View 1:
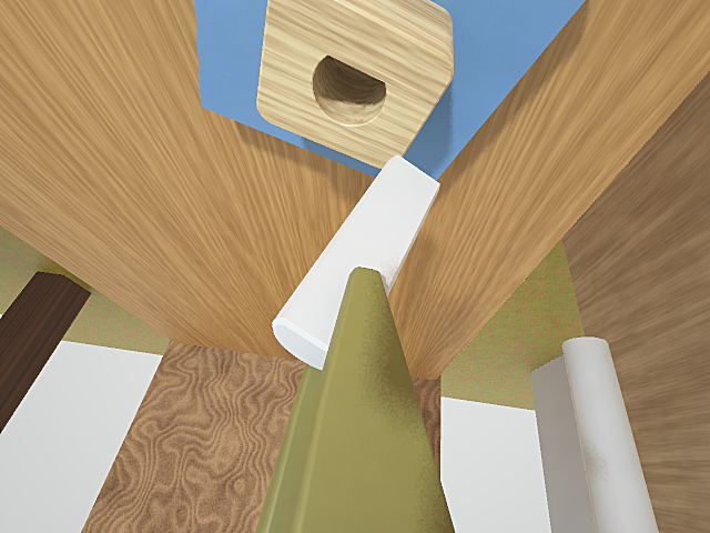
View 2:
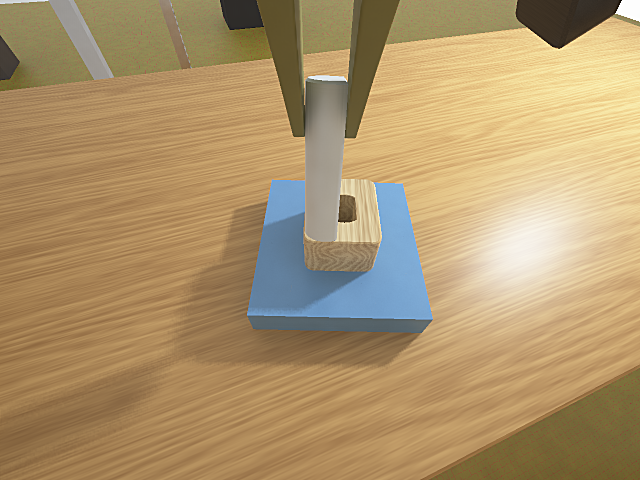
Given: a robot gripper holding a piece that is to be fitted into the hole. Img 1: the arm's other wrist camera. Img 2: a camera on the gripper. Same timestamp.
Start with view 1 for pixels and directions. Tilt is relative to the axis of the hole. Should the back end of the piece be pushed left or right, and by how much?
Right, 17°
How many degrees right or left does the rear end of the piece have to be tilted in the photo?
17° right.
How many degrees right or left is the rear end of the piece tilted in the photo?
17° left.
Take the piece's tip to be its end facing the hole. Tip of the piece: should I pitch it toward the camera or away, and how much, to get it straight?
Toward, 6°
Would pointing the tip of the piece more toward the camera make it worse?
No
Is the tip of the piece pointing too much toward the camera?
No
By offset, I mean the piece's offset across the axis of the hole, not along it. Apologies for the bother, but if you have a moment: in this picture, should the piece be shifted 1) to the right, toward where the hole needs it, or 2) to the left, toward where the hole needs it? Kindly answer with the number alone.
2
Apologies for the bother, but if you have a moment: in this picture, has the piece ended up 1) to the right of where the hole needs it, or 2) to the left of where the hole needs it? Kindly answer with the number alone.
1
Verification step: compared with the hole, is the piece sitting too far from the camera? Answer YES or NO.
YES
